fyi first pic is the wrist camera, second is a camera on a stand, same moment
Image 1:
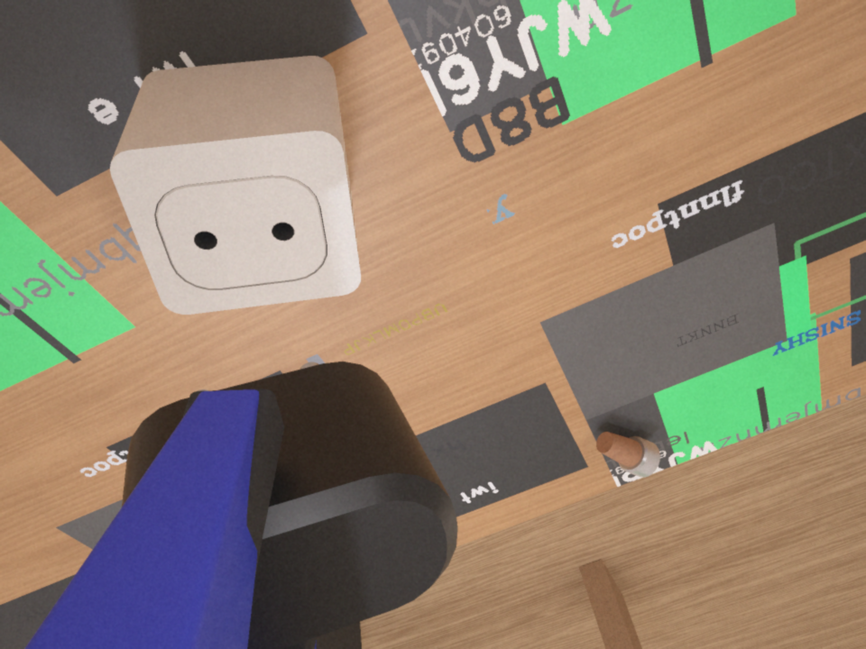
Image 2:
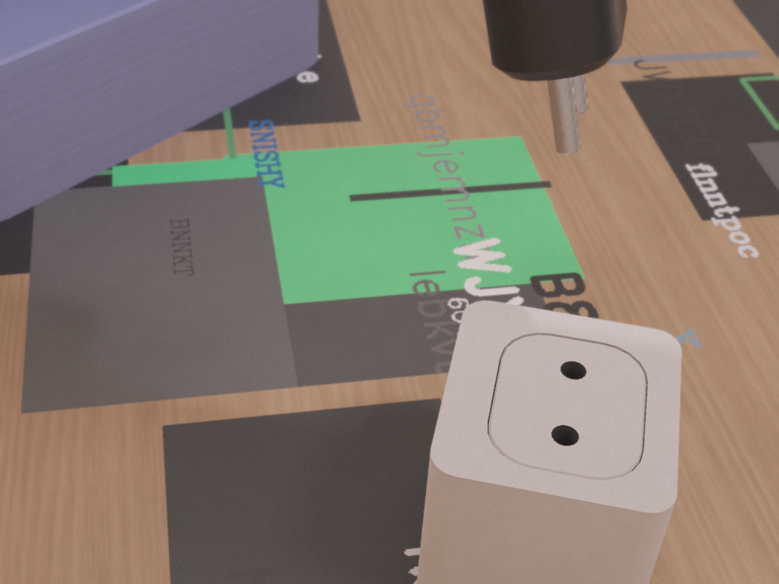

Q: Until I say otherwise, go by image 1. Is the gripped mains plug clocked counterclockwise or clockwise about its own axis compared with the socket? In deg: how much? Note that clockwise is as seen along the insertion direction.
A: 0 degrees

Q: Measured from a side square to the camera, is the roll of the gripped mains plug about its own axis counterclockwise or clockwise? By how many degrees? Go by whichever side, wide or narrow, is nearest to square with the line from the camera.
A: 2 degrees counterclockwise

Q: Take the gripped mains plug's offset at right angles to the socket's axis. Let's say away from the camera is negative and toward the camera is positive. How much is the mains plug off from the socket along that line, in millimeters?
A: +11 mm

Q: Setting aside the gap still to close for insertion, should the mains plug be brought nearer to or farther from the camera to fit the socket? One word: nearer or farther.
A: farther

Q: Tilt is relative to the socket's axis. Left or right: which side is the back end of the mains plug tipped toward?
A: Right

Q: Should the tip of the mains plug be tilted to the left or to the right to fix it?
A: The tip should be tilted to the right.

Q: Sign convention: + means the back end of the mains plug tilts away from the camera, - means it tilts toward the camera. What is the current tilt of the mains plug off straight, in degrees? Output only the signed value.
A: -18

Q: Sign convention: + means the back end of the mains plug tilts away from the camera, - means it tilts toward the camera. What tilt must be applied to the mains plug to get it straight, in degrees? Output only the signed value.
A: +18
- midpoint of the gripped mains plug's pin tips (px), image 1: (257, 385)
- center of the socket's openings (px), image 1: (244, 236)
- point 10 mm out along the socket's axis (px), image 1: (242, 259)
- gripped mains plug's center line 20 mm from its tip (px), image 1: (270, 447)
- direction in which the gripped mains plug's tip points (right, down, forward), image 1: [-0.32, -0.40, 0.86]
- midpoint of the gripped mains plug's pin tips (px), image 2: (573, 130)
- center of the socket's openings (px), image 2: (569, 401)
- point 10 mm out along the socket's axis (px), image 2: (576, 368)
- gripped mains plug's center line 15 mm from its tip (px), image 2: (563, 49)
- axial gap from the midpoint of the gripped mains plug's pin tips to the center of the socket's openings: 61 mm
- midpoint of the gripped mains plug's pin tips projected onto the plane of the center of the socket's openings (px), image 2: (530, 369)
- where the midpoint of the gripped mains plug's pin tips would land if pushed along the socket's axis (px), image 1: (267, 201)

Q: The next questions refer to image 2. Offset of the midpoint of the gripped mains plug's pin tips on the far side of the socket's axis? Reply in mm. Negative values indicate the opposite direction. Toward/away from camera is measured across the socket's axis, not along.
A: 7

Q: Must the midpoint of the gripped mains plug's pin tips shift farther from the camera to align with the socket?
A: no

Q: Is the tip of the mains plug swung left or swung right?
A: It's swung right.
